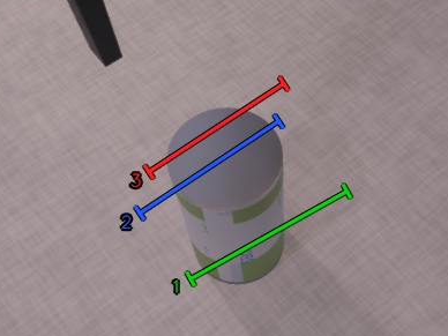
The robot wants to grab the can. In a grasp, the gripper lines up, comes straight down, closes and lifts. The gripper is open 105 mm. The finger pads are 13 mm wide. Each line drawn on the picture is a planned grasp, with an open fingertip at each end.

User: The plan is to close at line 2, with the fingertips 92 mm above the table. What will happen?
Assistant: It's held firmly, and lifts cleanly.
